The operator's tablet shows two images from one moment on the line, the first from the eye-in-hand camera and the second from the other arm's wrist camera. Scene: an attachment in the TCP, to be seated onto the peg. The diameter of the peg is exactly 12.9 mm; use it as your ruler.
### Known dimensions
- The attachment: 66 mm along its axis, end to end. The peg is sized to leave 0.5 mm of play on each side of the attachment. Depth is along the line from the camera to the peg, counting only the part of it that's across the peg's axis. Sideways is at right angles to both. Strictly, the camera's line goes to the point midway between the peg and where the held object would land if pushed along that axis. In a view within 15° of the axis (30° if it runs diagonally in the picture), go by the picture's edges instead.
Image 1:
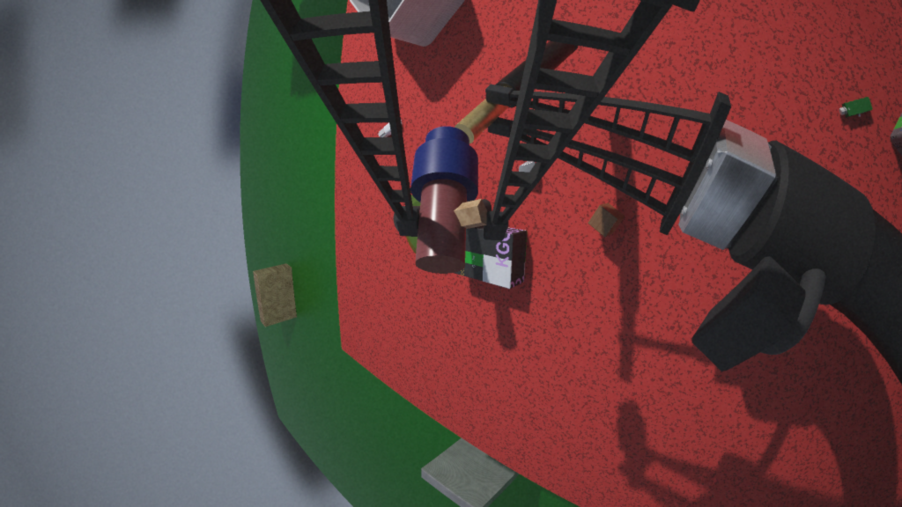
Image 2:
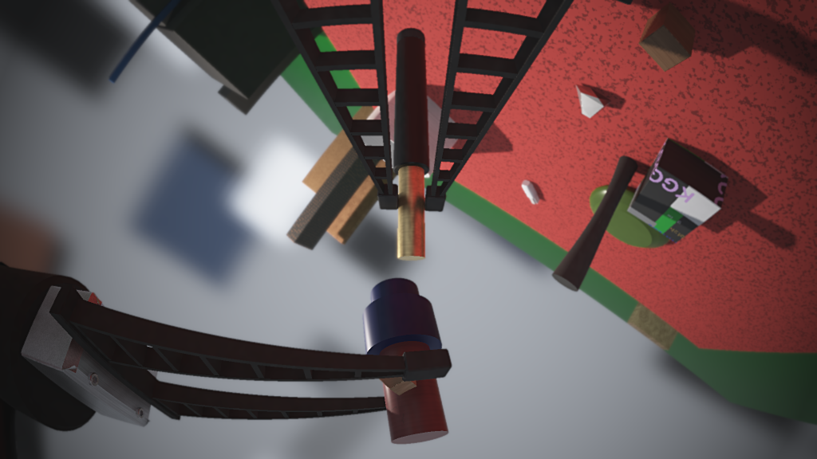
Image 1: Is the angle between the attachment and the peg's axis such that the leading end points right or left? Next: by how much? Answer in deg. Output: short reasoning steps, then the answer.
Leading end at (447,140)
50 mm back along its center line: (442,230)
If it were straight, that would be at (378,208)
The difference has a component of 59.9 px right
At about 2.34 px/mm, that's 59.9 / 2.34 = 25.6 mm
Its rear end leans asin(25.6 / 50) = 31° that way, so its leading end points left
Answer: left, 31°
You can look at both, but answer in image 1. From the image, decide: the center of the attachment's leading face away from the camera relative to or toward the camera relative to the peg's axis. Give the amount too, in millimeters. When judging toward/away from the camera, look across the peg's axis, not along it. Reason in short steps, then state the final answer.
Image 1: leading end at (447,140), peg at (464,133)
Image 2: leading end at (394,292), peg at (411,258)
Let g be the gap along the axis, d the offset away from image 1's camera, and s the offset to the right in image 1
s ≈ -3.3 mm
In image 1 it looks 8.3 mm out along the axis: 0.79 g + 0.61 d + 0.01 s = 8.3
In image 2 it looks -7.8 mm across the axis (right is positive): 0.75 d + 0.66 s = -7.8
Solving: g = 16.3 mm, d = -7.5 mm
Answer: toward, 7.5 mm
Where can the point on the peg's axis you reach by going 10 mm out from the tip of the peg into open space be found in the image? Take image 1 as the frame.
(453,144)
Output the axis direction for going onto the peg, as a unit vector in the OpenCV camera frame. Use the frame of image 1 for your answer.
[0.59, -0.72, 0.36]
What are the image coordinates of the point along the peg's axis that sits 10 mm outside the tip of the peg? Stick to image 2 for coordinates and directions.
(411,279)
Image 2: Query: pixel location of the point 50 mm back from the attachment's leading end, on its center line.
(412,398)
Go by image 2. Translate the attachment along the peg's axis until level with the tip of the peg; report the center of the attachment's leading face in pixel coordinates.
(394,257)
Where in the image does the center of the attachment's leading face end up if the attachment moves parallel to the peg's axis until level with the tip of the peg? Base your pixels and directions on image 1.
(466,123)
